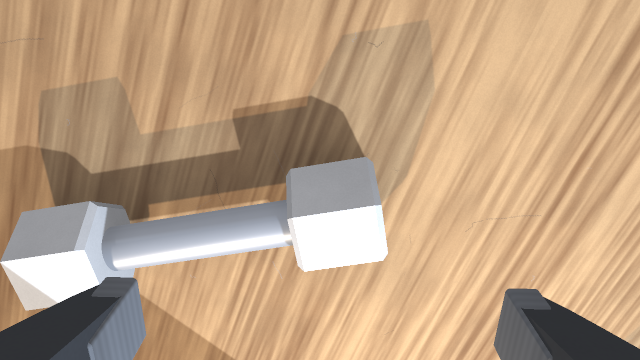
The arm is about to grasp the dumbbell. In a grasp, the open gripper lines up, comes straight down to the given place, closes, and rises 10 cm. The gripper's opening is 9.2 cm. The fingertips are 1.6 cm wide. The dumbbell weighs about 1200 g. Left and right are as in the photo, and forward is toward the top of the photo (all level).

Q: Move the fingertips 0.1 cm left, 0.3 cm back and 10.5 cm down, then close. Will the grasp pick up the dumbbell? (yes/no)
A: no
